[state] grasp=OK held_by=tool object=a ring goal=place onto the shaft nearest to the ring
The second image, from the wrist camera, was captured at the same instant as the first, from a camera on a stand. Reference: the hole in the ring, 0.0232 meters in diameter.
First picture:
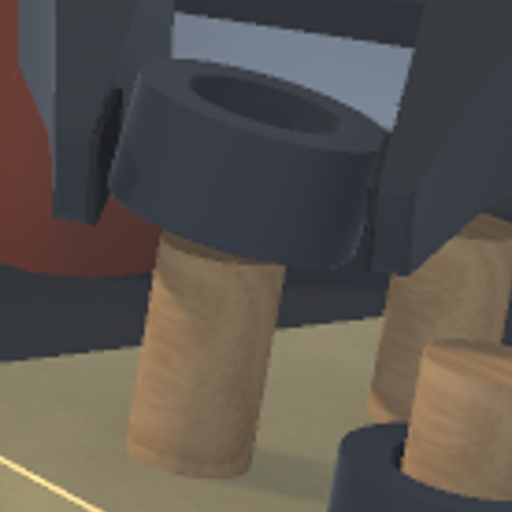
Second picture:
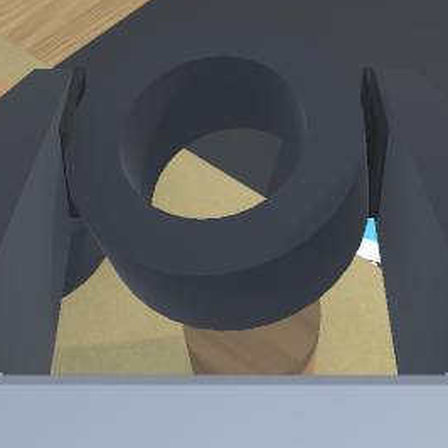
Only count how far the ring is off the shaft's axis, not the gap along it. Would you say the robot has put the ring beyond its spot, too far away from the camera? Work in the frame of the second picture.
Yes

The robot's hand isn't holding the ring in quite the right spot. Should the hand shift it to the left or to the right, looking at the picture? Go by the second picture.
It should shift it to the right.

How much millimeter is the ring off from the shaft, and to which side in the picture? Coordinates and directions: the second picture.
1.4 mm to the left

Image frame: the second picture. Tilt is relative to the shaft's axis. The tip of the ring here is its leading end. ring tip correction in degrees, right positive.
-7

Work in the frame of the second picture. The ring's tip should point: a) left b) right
a
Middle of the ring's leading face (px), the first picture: (230, 217)
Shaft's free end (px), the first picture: (223, 245)
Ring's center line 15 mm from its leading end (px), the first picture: (259, 120)
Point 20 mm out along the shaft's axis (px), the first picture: (246, 115)
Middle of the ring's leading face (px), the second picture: (233, 199)
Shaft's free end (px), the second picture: (251, 310)
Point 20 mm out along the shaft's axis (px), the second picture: (248, 247)
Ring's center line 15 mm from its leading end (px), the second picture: (215, 143)
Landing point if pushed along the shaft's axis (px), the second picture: (235, 224)
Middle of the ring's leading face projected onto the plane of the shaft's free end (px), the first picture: (221, 268)
